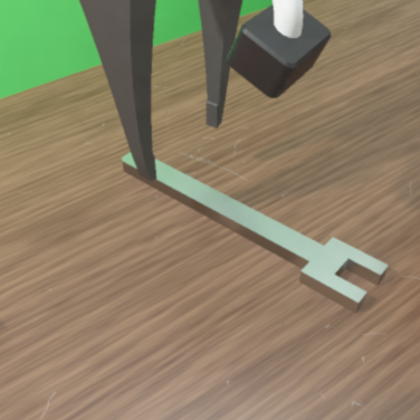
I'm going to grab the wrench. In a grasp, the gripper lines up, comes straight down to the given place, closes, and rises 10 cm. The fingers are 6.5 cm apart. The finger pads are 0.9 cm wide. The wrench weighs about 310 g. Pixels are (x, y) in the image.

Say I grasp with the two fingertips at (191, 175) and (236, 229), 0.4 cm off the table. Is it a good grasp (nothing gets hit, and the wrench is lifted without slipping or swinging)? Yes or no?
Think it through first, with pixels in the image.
Way in: a finger hits the wrench at (237, 222).
Answer: No
